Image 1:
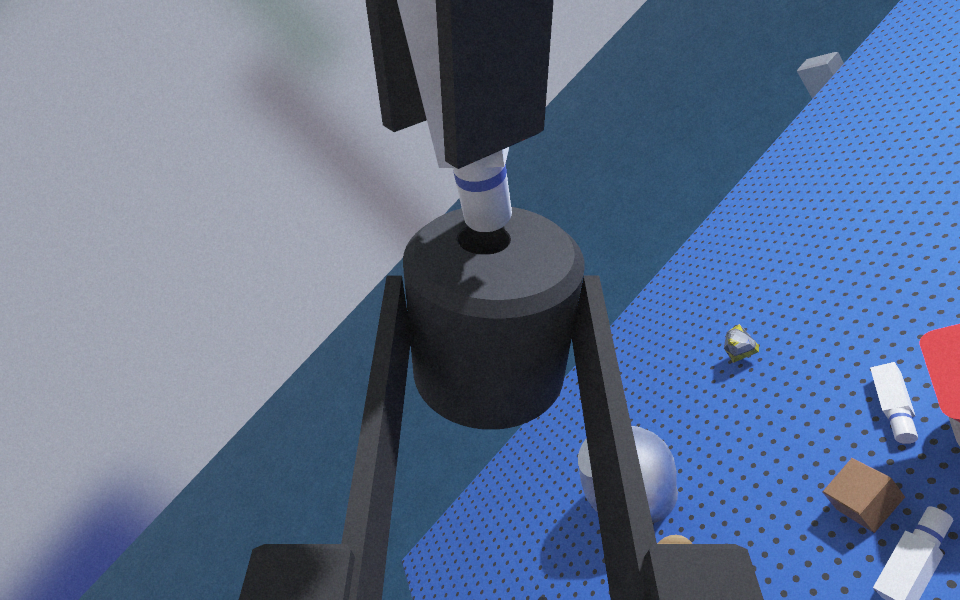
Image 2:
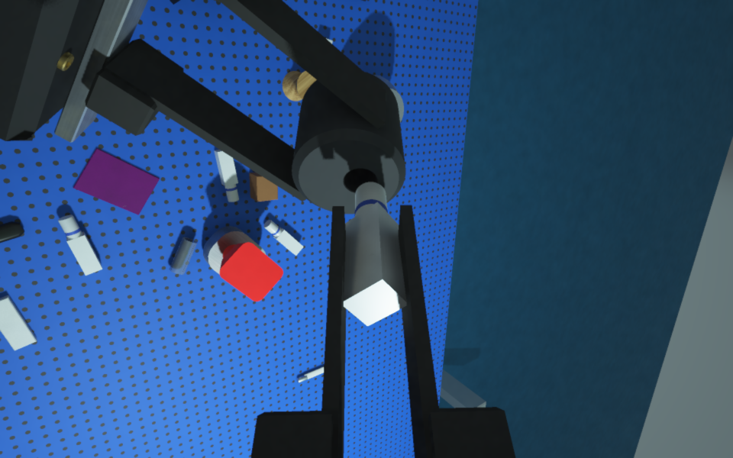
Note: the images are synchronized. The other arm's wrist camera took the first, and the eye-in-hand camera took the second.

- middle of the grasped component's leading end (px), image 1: (488, 216)
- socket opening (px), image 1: (483, 238)
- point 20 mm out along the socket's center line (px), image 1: (486, 151)
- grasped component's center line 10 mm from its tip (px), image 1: (481, 179)
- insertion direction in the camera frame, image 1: [-0.02, 0.75, 0.66]
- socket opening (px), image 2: (360, 181)
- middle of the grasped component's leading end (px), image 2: (370, 194)
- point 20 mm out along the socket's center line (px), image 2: (360, 226)
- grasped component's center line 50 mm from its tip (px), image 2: (374, 303)
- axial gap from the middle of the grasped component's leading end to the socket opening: 2.2 mm
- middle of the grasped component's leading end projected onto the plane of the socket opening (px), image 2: (370, 190)
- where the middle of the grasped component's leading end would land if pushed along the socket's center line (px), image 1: (487, 224)
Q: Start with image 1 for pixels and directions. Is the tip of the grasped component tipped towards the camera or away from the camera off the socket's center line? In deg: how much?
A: away, 9 deg
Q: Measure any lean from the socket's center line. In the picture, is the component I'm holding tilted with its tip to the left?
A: No
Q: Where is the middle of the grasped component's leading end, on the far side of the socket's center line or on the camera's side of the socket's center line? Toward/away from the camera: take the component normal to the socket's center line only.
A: far side
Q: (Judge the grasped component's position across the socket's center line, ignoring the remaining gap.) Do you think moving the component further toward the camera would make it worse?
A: No
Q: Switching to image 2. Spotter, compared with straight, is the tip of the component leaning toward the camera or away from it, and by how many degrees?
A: Away from the camera, 13°
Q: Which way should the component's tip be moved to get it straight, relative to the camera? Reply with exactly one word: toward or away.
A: toward
